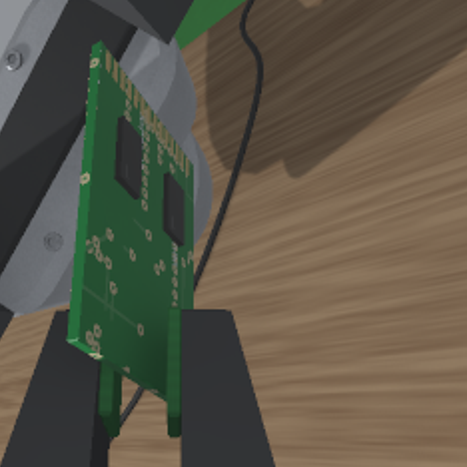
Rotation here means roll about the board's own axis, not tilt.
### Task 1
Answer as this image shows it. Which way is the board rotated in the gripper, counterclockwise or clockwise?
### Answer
counterclockwise
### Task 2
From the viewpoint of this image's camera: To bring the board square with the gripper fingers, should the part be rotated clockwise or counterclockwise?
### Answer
clockwise
